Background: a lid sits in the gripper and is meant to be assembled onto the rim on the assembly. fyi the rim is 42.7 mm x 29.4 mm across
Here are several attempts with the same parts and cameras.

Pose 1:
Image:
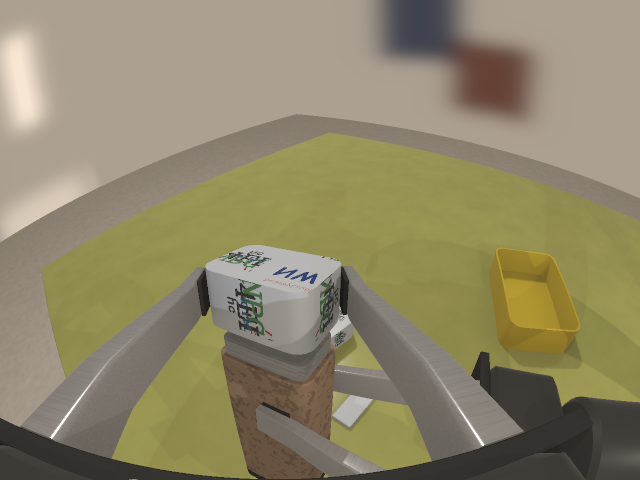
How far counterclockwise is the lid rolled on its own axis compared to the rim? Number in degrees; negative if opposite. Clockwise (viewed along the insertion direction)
0
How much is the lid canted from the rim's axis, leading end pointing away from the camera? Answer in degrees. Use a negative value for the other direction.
0
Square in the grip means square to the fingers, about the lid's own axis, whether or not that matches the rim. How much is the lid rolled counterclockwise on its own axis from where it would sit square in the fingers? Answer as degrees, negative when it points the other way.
-31
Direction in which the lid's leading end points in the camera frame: [-0.02, 0.96, 0.29]
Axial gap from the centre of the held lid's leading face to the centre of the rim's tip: 9 mm

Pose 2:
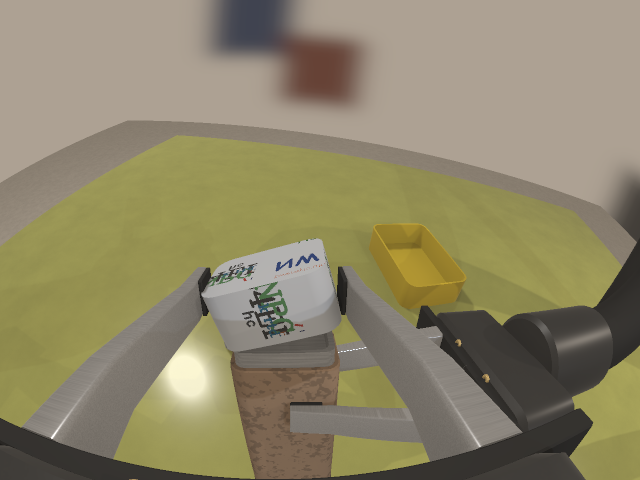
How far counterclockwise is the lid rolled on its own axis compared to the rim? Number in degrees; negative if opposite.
-3
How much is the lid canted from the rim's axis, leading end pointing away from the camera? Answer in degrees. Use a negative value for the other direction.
0
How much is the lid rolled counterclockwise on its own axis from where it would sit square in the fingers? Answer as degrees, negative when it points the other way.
-3
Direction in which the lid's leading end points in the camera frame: [0.26, 0.91, 0.33]
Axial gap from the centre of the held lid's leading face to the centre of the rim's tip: 8 mm

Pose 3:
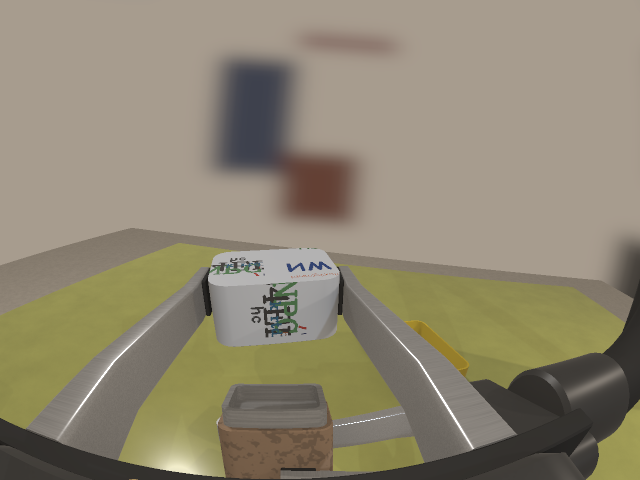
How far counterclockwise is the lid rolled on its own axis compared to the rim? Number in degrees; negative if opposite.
+8
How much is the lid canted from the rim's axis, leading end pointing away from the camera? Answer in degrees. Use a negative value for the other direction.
+22
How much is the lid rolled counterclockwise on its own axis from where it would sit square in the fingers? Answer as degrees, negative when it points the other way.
+8
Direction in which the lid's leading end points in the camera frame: [-0.02, 0.95, 0.30]
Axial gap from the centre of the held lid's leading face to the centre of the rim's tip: 34 mm

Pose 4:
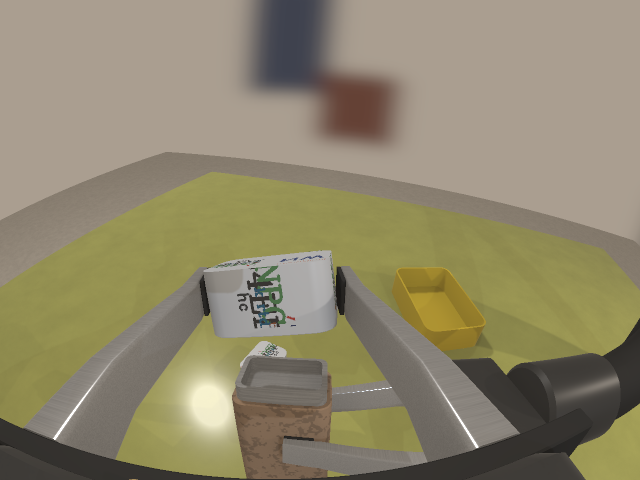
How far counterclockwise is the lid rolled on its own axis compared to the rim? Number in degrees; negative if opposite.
-3
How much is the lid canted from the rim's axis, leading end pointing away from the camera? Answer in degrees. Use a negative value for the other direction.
-8
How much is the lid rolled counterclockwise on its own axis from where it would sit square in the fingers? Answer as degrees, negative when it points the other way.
-10
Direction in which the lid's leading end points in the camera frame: [0.12, 0.99, 0.07]
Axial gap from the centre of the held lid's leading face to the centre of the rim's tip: 32 mm

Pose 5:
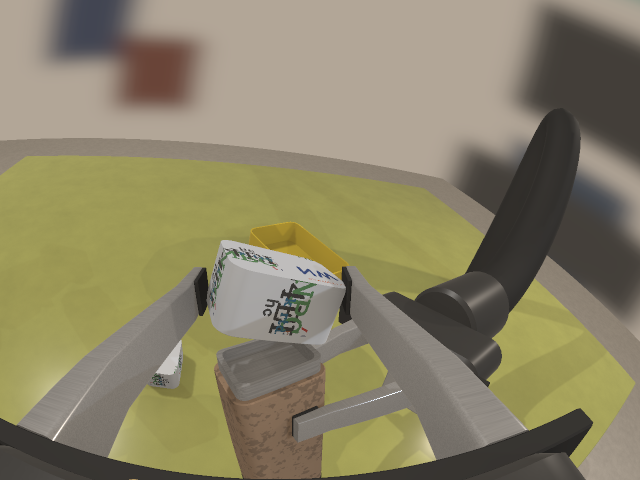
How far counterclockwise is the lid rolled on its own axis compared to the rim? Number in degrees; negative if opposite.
-10
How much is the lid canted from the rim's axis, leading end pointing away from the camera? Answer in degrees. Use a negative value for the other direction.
-5
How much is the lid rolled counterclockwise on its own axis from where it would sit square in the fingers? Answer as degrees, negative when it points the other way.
+21
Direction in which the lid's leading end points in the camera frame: [-0.33, 0.93, 0.13]
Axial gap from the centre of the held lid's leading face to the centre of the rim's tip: 20 mm

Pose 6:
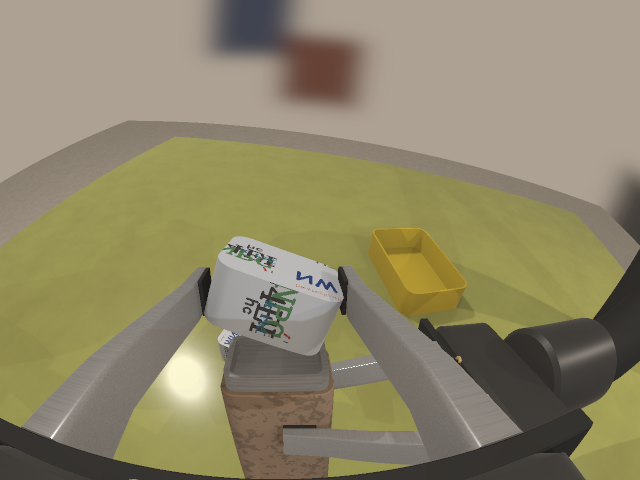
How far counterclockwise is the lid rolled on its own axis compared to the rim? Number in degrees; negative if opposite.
-5
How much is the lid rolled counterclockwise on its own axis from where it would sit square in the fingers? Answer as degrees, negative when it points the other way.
-5
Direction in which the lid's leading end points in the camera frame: [-0.35, 0.90, 0.27]
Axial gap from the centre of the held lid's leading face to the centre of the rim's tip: 13 mm

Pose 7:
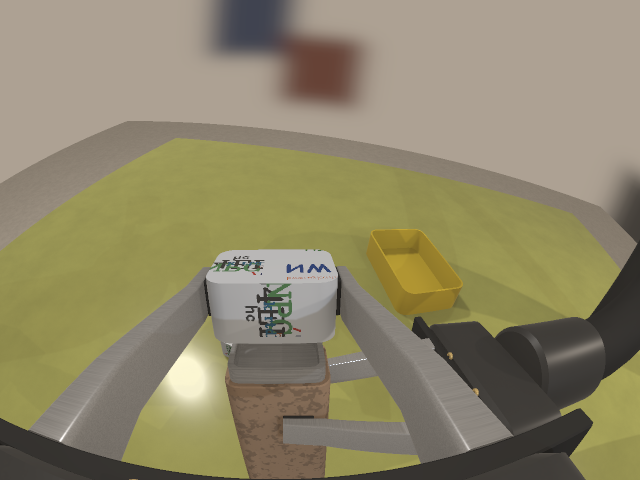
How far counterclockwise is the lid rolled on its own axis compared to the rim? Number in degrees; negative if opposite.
0
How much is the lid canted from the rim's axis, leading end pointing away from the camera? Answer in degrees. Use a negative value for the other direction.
0
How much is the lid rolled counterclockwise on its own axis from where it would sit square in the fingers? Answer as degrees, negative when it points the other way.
0
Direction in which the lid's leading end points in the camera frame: [-0.02, 0.95, 0.30]
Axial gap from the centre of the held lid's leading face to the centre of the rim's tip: 16 mm

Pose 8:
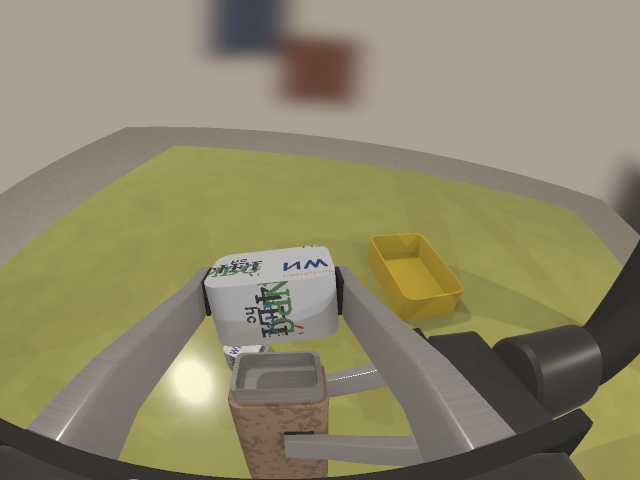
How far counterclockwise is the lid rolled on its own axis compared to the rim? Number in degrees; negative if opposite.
0
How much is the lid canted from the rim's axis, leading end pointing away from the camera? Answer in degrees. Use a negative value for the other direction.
-1
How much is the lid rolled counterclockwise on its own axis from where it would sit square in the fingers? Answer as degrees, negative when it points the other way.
0
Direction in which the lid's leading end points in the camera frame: [0.09, 0.95, 0.29]
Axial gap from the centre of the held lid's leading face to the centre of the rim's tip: 29 mm
